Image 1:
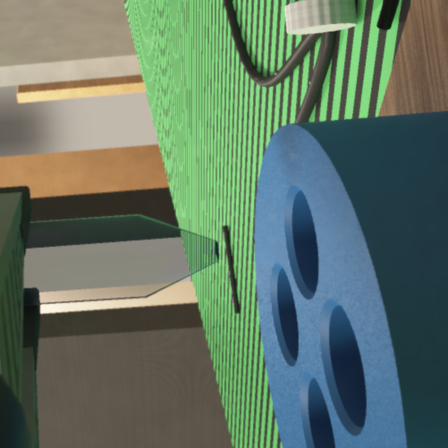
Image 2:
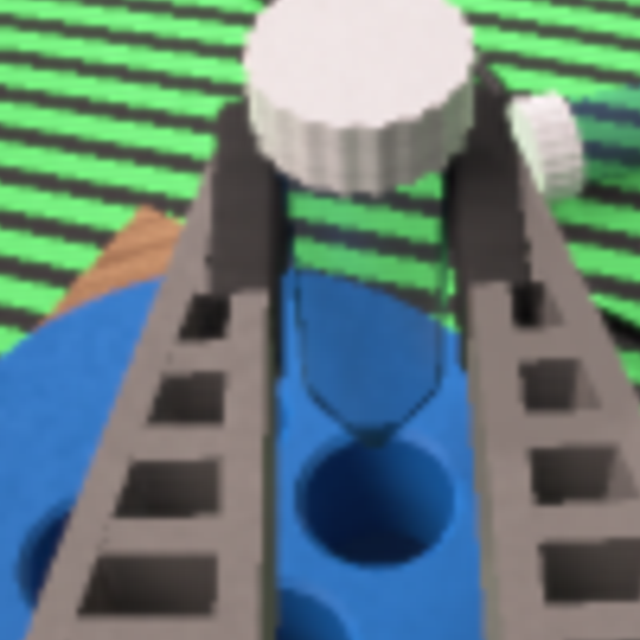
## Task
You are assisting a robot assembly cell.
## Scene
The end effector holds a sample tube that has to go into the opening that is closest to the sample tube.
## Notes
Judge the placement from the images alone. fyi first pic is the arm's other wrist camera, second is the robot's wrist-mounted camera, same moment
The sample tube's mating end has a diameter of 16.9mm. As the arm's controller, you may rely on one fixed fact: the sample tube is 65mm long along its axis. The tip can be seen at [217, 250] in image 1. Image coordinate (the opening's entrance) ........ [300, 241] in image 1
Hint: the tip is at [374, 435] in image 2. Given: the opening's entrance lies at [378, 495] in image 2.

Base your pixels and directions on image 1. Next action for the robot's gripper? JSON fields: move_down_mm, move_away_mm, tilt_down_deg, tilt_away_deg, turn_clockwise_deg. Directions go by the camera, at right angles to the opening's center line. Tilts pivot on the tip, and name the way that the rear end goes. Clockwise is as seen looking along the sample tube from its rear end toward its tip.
{"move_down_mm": -0.6, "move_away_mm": 1.1, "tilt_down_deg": 0, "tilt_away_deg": 1, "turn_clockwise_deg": 0}
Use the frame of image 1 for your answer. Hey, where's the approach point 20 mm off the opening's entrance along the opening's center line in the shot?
[201, 248]
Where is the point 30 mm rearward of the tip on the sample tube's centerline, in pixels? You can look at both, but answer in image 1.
[70, 260]
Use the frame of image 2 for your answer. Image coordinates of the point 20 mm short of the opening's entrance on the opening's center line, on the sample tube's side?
[374, 414]
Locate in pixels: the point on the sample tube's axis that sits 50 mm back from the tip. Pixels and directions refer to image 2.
[364, 159]
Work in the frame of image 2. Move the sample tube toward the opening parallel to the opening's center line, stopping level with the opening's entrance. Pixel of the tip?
[378, 503]
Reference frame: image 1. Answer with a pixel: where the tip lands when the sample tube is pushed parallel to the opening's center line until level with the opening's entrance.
[302, 244]
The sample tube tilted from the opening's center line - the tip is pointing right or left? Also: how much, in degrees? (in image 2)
left, 1°
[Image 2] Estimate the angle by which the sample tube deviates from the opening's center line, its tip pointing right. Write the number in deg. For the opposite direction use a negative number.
-1
